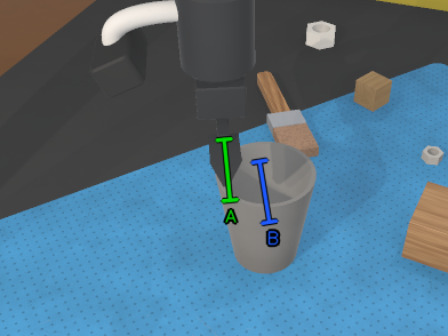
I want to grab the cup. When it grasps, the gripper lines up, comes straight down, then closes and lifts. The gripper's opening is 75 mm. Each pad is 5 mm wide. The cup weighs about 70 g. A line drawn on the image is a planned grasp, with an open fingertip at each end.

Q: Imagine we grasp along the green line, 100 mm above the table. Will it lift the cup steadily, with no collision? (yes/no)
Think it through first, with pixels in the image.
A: Open fingertips: [224, 139] and [230, 200]
Way in: clear.
Between the pads: nothing. They close 7 mm short of it.
Answer: no
